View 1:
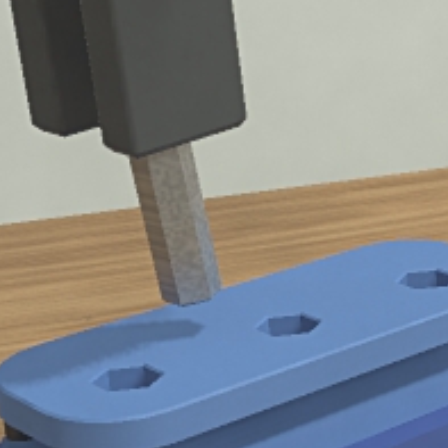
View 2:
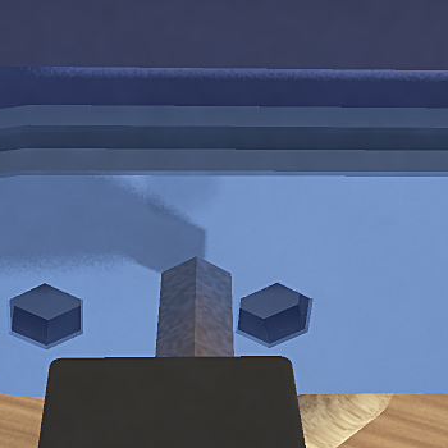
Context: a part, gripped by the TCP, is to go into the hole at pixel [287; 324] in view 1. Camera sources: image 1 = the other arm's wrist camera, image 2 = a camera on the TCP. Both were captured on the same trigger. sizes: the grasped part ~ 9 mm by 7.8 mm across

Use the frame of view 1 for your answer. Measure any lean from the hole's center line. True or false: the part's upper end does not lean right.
true
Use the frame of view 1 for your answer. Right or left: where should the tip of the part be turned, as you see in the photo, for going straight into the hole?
left
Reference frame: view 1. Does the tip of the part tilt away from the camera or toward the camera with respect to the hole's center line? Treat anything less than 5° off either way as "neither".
neither
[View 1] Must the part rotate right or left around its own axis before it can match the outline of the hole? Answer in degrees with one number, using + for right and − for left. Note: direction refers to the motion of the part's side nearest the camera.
-3
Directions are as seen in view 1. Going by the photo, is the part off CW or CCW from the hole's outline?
It's off 3° CCW.
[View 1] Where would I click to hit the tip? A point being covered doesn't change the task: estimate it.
(193, 296)
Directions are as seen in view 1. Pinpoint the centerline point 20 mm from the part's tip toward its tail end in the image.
(164, 172)
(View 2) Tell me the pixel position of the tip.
(196, 287)
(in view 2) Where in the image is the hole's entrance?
(273, 315)
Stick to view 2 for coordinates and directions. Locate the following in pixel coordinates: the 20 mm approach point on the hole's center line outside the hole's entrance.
(302, 436)
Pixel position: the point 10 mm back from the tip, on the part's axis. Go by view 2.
(195, 341)
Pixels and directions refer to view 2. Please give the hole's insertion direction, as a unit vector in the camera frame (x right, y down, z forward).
[-0.05, -0.54, 0.84]
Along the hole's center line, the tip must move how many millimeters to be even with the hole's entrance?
5.2 mm
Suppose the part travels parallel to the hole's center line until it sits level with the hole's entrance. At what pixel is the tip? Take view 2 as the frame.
(192, 259)
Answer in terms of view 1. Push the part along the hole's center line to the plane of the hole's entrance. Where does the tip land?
(196, 328)
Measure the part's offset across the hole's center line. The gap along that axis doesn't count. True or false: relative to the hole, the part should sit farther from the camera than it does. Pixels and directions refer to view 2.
True
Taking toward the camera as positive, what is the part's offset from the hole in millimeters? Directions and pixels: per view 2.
10.8 mm
